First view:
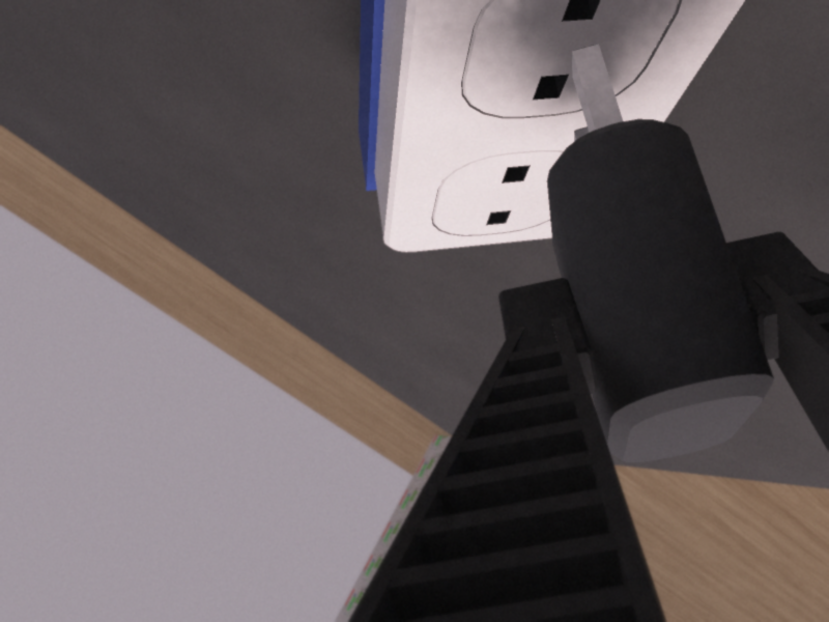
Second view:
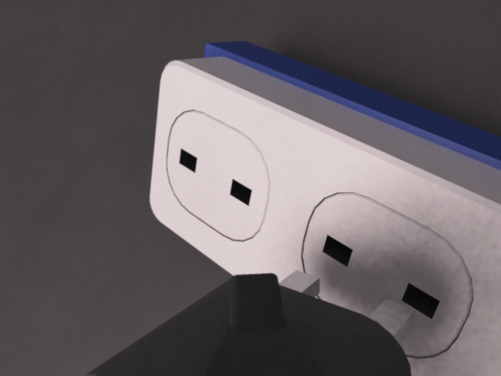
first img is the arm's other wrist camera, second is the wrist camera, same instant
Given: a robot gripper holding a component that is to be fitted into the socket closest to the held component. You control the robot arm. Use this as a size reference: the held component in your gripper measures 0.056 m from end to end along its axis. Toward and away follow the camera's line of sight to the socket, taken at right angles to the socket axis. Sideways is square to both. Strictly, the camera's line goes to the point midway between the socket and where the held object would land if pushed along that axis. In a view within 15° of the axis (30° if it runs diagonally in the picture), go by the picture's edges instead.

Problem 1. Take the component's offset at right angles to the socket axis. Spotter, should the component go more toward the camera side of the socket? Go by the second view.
Yes
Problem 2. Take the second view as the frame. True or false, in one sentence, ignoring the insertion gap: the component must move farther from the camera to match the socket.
False, it must not move farther from the camera.
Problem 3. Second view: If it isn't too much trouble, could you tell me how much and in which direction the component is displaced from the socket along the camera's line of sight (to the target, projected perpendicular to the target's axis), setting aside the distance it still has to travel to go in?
1.4 mm away from the camera
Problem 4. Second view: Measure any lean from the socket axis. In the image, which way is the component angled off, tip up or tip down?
Tip up
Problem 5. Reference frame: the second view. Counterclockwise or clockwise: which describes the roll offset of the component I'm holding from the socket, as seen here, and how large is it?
Counterclockwise, 15°.
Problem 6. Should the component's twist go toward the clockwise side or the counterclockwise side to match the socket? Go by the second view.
clockwise
